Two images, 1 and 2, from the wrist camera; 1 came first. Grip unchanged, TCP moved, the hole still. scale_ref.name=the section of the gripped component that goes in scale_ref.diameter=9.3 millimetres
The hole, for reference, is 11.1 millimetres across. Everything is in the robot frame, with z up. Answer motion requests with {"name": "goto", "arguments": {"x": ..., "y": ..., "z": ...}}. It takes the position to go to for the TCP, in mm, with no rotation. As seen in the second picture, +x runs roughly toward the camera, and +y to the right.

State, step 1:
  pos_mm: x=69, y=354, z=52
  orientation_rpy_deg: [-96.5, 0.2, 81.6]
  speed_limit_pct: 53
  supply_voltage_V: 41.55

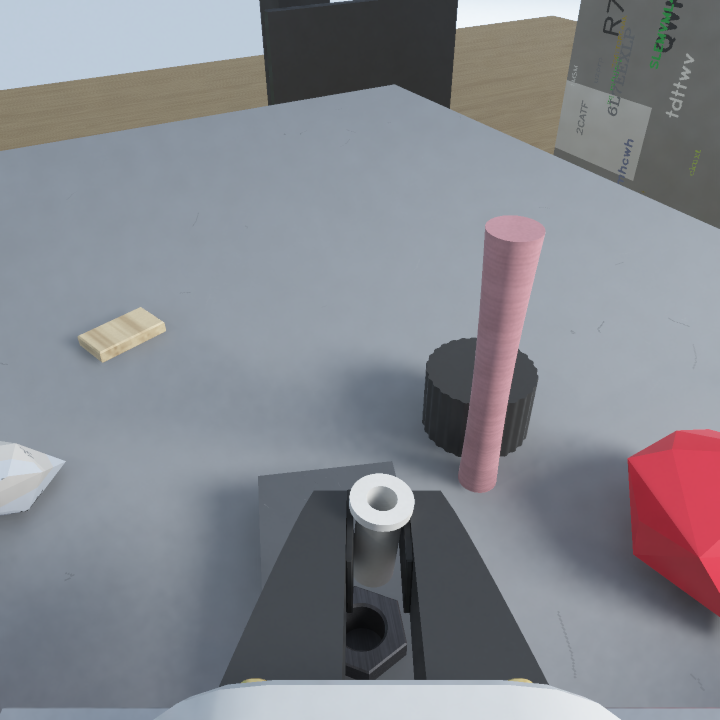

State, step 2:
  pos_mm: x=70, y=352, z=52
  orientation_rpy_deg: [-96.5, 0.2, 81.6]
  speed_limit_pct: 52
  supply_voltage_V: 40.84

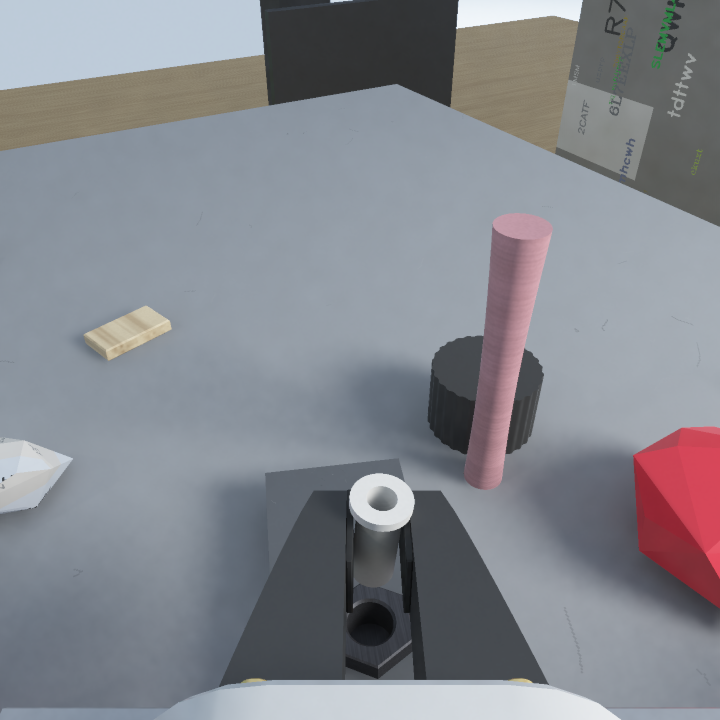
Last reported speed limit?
52%
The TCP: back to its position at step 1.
{"name": "goto", "arguments": {"x": 69, "y": 354, "z": 52}}
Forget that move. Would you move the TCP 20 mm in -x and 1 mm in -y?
{"name": "goto", "arguments": {"x": 50, "y": 351, "z": 52}}
